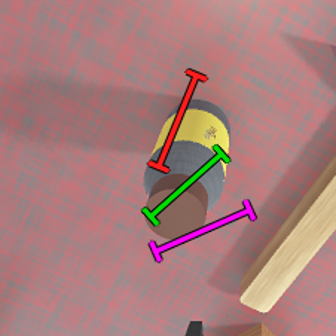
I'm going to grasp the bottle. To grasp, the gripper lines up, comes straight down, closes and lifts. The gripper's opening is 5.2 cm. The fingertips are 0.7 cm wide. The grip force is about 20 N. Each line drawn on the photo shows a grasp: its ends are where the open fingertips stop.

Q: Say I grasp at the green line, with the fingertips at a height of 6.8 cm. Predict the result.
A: It's held firmly, and lifts cleanly.
